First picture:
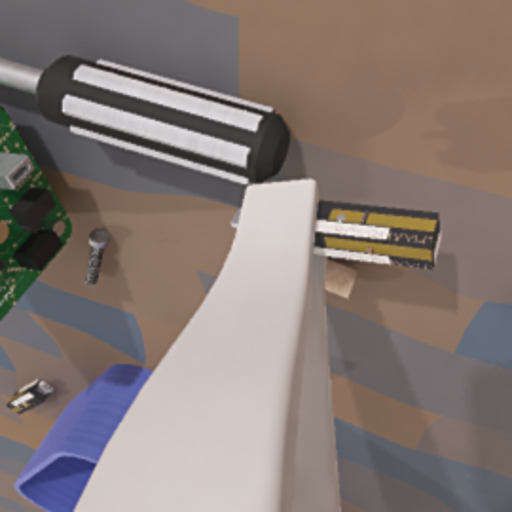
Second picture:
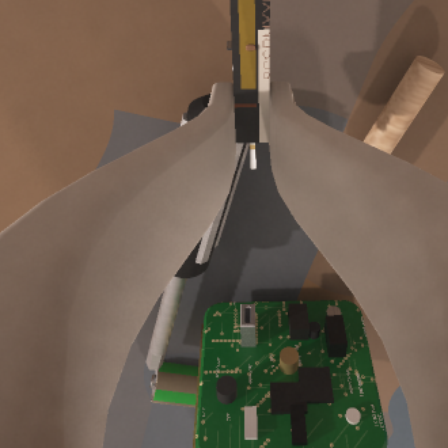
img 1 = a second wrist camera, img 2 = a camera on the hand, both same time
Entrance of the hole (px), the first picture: (21, 172)
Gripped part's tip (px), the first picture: (235, 217)
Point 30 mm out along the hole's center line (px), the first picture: (118, 183)
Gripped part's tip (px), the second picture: (253, 163)
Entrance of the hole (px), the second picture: (247, 314)
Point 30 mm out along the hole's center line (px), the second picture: (246, 247)
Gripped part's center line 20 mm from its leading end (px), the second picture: (251, 91)
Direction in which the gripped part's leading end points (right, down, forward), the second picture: [0.01, 0.83, 0.55]
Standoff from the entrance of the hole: 63.5 mm
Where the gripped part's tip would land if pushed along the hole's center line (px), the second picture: (254, 326)
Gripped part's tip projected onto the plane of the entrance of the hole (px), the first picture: (13, 189)

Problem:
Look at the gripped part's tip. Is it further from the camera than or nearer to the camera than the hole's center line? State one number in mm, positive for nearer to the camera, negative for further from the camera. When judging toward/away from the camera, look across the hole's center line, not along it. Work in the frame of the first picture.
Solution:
+1.4

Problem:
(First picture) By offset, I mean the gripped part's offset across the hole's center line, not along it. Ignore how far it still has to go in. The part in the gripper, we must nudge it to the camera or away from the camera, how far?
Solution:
Away from the camera, 1.4 mm.

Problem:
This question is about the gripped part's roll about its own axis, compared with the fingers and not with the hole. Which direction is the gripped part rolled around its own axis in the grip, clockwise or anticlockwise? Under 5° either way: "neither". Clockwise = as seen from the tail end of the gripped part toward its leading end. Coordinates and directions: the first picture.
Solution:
neither

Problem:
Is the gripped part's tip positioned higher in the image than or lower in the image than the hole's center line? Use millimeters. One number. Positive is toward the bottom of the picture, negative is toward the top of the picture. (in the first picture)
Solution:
+4.5

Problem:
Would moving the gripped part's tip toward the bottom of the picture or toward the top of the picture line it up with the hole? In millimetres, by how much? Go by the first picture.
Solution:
4.5 mm up

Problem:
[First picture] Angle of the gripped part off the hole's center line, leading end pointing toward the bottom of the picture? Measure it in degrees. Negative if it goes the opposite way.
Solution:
0
